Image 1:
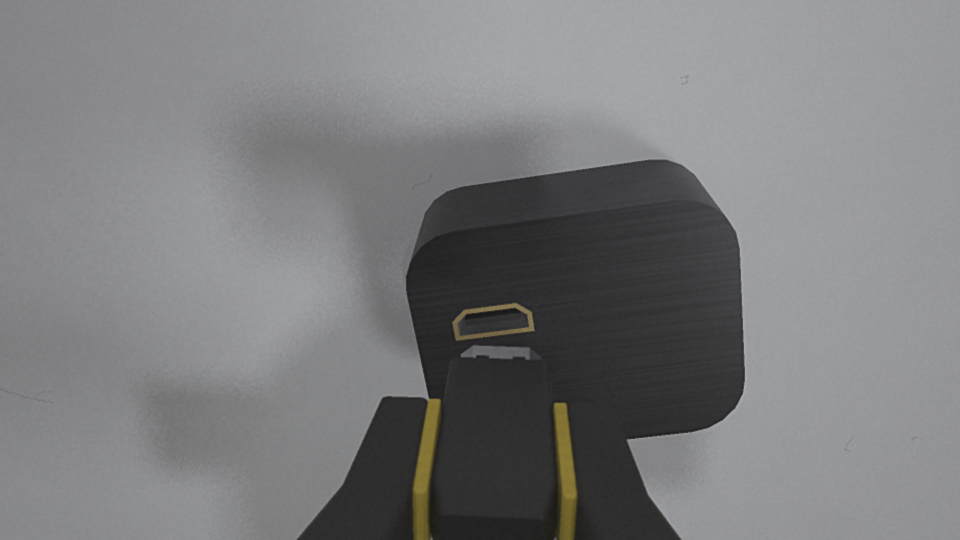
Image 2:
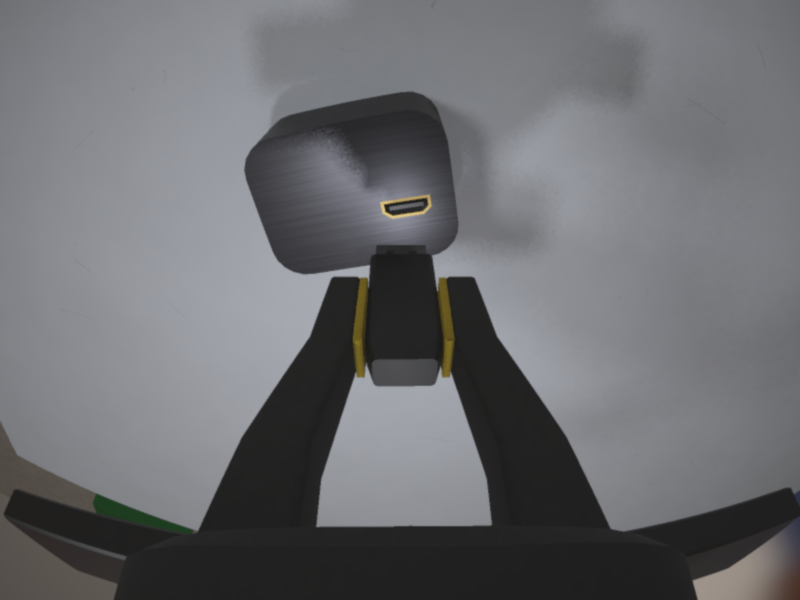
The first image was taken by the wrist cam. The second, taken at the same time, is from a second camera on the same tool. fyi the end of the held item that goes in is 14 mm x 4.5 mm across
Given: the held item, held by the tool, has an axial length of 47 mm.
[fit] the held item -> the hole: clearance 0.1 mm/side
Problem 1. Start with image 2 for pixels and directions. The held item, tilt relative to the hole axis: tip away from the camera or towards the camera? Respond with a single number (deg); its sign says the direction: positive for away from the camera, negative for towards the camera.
0
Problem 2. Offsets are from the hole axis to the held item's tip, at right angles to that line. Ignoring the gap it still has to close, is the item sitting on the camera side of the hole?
No
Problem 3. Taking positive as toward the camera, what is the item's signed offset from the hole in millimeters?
-4 mm
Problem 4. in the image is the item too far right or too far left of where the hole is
too far left
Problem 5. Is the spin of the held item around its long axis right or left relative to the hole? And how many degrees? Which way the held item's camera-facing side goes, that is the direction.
10° right
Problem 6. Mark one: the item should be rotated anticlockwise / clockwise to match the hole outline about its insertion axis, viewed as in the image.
anticlockwise
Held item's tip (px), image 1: [501, 357]
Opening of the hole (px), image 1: [492, 321]
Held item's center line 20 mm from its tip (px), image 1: [497, 421]
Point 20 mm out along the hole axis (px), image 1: [490, 370]
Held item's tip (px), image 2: [401, 251]
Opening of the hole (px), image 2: [406, 207]
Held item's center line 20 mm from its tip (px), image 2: [402, 293]
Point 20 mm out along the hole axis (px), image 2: [407, 238]
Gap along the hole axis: 21 mm
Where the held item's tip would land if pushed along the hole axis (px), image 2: [400, 216]
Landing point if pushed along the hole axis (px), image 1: [502, 305]
